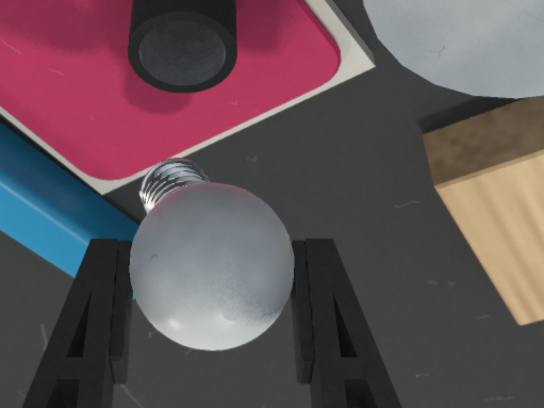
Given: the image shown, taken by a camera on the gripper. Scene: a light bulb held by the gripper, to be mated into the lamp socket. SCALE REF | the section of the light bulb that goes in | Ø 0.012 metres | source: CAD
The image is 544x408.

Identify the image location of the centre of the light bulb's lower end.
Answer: (173, 188)
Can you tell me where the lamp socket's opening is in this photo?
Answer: (182, 54)
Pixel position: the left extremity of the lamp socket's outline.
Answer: (139, 52)
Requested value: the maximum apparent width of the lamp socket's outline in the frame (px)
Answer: 87
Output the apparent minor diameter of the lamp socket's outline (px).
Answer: 65
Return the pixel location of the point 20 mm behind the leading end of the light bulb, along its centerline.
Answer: (201, 244)
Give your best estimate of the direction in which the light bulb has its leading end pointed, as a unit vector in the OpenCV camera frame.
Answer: [-0.25, -0.35, 0.90]
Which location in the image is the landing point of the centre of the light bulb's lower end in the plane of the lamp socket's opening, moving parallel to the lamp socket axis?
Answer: (174, 169)
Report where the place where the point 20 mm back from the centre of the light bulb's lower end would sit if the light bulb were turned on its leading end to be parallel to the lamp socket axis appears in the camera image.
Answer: (169, 288)
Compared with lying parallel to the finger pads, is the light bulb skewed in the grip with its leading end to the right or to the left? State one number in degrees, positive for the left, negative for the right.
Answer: +14.3
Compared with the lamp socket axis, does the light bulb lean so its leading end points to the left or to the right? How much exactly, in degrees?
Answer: 13.0° left
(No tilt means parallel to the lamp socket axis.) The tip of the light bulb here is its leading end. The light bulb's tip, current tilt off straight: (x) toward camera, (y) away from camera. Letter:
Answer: y
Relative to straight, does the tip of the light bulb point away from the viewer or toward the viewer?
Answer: away
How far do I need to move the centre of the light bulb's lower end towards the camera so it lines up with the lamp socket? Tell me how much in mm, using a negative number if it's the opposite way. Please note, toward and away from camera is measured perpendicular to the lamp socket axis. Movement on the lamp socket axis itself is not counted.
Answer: +26.8
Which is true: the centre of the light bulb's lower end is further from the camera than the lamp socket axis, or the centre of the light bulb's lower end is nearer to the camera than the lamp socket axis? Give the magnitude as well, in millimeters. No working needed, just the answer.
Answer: 26.8 mm further
